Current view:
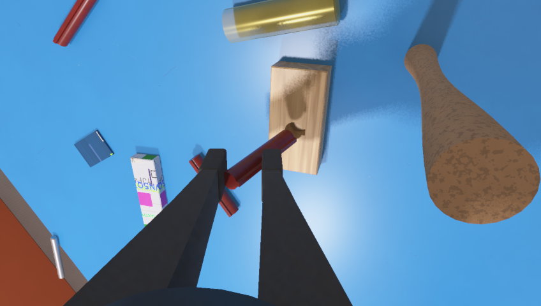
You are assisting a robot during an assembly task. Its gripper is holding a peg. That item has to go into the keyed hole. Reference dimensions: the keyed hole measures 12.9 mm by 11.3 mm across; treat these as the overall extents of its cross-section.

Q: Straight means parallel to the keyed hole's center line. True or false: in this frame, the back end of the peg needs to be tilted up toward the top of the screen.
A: True

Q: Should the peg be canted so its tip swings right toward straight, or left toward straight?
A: Left

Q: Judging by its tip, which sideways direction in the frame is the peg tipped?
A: Right
